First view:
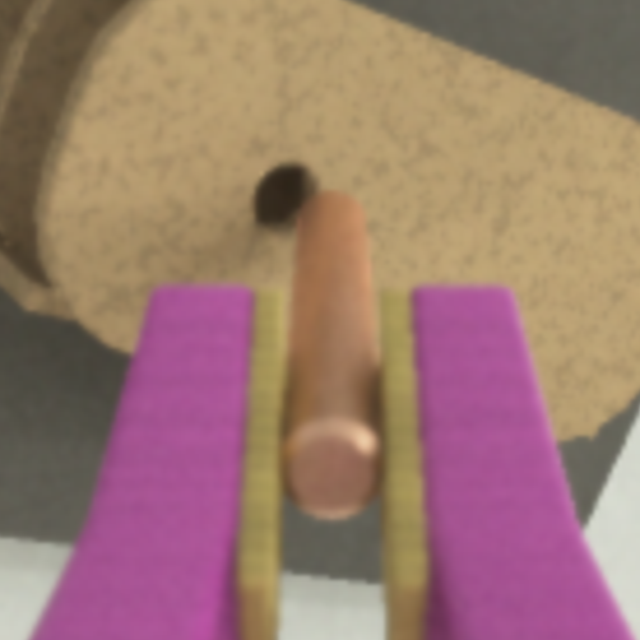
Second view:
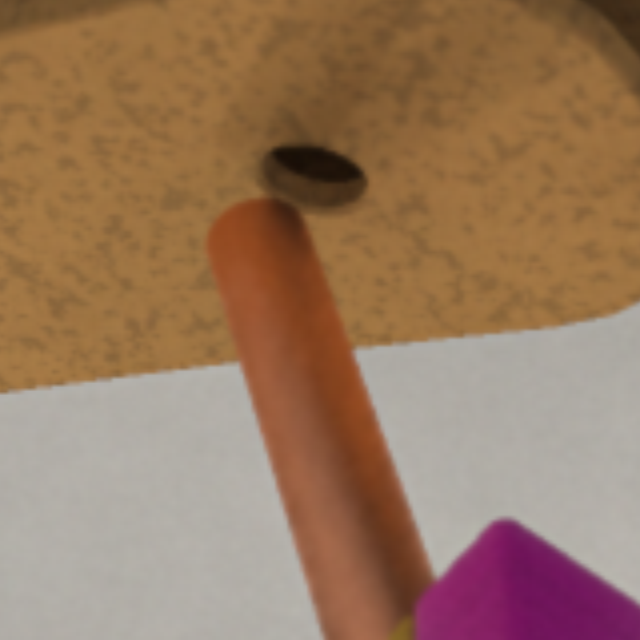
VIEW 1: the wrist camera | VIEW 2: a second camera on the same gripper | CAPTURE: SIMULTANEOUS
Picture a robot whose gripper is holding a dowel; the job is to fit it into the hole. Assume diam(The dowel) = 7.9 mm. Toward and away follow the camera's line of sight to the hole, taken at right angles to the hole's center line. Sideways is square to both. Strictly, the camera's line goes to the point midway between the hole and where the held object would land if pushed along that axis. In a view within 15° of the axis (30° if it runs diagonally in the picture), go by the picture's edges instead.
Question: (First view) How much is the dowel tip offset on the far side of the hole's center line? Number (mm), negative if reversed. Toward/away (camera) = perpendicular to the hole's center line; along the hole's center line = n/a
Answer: 3.8

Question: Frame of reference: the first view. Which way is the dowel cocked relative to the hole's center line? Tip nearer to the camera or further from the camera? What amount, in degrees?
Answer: 29 deg further

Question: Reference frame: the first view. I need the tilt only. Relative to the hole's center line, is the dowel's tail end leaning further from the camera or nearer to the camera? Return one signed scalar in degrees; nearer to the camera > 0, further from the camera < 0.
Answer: 29
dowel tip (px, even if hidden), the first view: [332, 222]
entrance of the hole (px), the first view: [286, 199]
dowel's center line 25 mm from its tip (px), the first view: [332, 285]
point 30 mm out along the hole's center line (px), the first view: [433, 291]
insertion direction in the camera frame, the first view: [-0.51, -0.41, 0.75]
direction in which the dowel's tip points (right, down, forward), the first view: [0.00, -0.37, 0.93]
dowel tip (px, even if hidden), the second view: [254, 233]
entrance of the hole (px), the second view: [312, 181]
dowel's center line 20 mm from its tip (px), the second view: [308, 395]
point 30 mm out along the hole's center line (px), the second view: [223, 524]
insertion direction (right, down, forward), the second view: [0.18, -0.93, 0.32]
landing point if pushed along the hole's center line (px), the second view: [267, 186]
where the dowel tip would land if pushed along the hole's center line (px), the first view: [312, 210]
